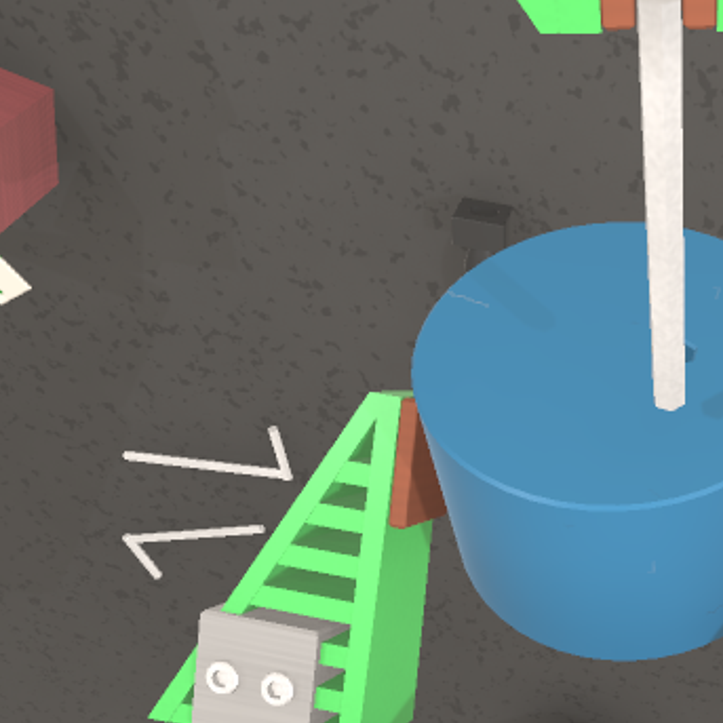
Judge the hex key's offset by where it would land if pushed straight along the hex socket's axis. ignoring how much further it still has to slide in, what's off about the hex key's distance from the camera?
it's too close

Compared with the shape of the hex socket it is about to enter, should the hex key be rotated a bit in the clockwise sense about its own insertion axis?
Yes

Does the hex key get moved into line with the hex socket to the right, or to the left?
right

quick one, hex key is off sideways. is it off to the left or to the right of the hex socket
to the left

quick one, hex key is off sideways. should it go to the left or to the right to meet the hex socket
to the right
